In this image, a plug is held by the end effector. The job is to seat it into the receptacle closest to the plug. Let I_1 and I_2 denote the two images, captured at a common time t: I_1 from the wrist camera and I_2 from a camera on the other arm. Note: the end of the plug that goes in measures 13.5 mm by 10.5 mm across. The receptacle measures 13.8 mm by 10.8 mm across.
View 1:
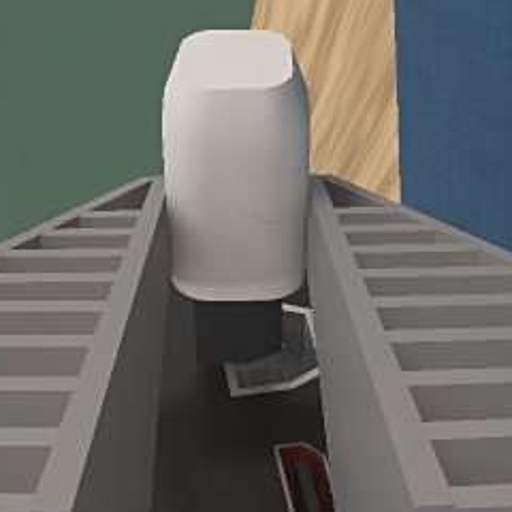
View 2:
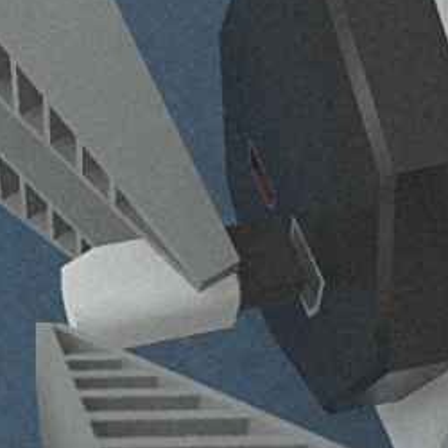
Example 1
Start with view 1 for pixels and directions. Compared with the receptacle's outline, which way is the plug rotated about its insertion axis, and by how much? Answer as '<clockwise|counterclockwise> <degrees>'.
clockwise 9
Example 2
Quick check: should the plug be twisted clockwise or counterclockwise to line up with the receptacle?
counterclockwise
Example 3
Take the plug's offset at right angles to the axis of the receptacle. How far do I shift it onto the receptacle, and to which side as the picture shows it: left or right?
4.1 mm to the right
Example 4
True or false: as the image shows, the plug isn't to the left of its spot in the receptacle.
False
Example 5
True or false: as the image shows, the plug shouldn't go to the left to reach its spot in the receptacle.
True
